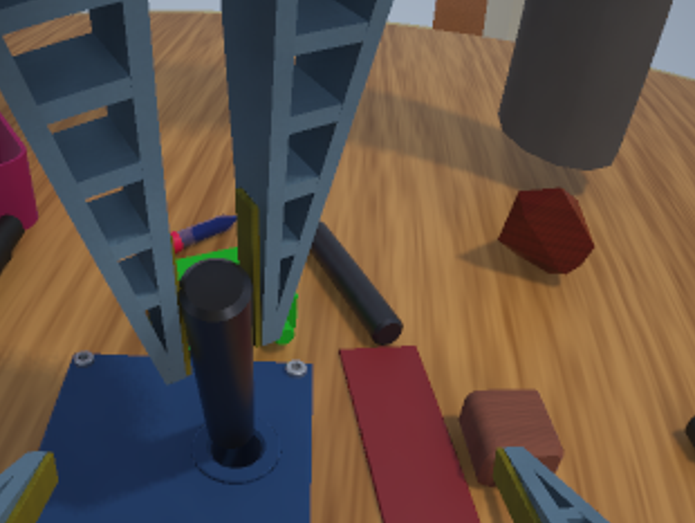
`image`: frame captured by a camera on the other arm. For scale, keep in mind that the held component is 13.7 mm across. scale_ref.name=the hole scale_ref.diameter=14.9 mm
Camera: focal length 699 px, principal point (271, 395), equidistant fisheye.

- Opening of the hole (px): (236, 445)
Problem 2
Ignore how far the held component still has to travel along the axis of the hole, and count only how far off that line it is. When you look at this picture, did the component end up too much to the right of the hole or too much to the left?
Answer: left
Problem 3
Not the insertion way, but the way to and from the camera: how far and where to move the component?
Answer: 3.6 mm closer to the camera
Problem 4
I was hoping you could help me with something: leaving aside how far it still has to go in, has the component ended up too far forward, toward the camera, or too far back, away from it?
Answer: back
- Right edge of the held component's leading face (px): (249, 426)
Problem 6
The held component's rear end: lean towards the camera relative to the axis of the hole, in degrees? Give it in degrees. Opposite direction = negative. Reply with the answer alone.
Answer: 24
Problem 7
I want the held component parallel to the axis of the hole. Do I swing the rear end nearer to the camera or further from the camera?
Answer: Further
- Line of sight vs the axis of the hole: 41°
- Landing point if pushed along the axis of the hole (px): (231, 436)
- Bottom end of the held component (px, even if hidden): (231, 427)
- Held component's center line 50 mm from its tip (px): (222, 353)
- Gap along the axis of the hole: 3.9 mm
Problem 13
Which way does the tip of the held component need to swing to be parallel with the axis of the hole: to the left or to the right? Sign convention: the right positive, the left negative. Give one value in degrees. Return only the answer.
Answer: -2
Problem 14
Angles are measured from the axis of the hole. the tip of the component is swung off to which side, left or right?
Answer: right
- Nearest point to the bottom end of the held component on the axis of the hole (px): (235, 436)
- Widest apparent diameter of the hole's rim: 52 px
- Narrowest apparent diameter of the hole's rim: 39 px
